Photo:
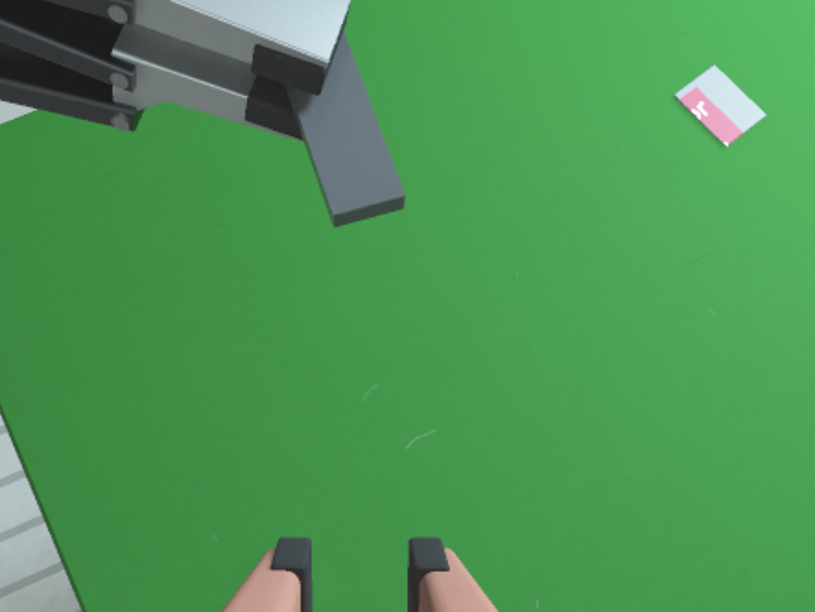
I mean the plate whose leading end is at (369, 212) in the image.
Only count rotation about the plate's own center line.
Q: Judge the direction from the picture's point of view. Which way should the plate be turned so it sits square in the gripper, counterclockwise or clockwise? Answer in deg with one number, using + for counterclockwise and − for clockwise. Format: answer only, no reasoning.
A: -11.9
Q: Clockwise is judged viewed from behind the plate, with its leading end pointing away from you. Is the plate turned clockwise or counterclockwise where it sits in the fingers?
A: Clockwise
